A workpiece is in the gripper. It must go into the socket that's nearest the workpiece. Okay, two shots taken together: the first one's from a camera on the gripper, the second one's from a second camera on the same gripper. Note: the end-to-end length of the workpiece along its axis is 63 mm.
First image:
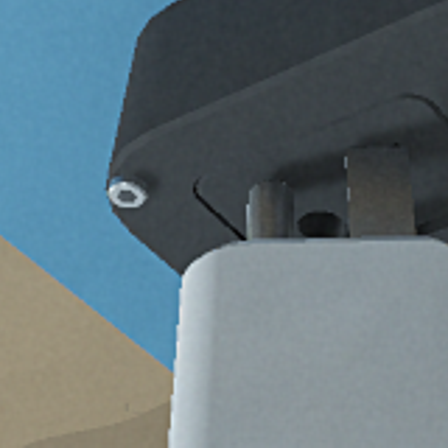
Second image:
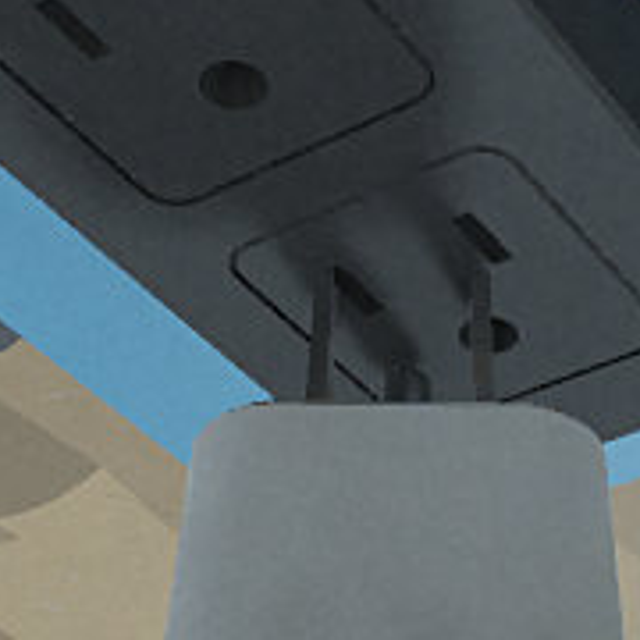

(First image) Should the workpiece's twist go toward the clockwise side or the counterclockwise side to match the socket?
counterclockwise
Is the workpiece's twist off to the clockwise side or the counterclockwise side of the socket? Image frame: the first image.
clockwise
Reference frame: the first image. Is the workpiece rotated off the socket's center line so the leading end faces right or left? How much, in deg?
Left, 3°
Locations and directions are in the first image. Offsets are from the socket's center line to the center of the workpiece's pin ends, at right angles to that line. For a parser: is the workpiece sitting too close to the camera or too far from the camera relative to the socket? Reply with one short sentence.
It is too close to the camera.
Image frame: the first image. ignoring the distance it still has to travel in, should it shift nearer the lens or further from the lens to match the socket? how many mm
further from the lens, 3.9 mm
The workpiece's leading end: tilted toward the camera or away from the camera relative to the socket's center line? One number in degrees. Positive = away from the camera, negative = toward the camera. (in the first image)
0
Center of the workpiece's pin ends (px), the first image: x=326, y=189
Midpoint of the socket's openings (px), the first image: x=366, y=208
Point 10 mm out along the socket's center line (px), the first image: x=365, y=291
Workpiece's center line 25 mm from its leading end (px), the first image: x=333, y=423
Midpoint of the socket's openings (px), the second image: x=450, y=298
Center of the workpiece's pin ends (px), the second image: x=404, y=336
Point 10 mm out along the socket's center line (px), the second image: x=450, y=406
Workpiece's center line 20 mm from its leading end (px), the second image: x=398, y=558
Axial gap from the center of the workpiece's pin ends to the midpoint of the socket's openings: 0.7 mm
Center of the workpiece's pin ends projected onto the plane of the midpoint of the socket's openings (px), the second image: x=404, y=329
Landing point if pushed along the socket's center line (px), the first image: x=327, y=184
